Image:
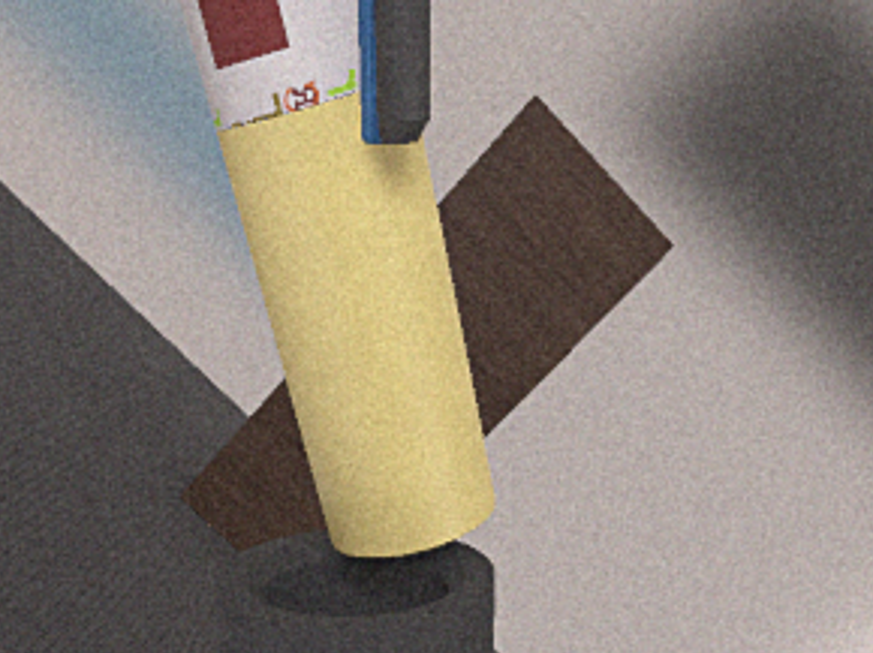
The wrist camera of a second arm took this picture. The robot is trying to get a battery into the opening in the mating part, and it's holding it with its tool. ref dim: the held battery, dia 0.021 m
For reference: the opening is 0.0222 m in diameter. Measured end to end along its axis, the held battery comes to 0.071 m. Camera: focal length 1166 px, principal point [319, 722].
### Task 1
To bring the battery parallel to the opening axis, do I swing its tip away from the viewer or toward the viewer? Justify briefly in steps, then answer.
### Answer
If it were straight, the battery would be seen about 72° from end-on
It's seen about 69° from end-on
Its rear end leans 72 - 69 = 3° toward the viewer, so its tip points away from the viewer
Final answer: toward

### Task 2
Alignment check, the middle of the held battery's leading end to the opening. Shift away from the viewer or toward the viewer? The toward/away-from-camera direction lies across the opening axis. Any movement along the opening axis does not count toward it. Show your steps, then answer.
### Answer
Tip at [413, 521], opening at [354, 573]
Gap along the axis ≈ 2.2 mm
Pushed straight in, it lands at [413, 538]
Its miss has a component of 32.7 px away from the viewer
Scale that way ≈ 2.82 px/mm
Offset = 32.7 / 2.82 = 11.6 mm
Final answer: toward

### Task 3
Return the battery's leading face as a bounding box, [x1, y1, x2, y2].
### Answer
[332, 486, 496, 559]

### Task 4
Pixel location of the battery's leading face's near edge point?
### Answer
[416, 554]

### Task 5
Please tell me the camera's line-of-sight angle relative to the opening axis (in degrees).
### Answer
69°

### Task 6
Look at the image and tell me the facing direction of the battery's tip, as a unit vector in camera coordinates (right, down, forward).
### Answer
[0.26, 0.83, 0.49]

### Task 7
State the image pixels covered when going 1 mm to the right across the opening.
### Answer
8.5

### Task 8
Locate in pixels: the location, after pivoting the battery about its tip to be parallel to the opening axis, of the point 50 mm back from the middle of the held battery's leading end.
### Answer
[409, 64]

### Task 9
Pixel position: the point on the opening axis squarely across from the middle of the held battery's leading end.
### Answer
[353, 555]
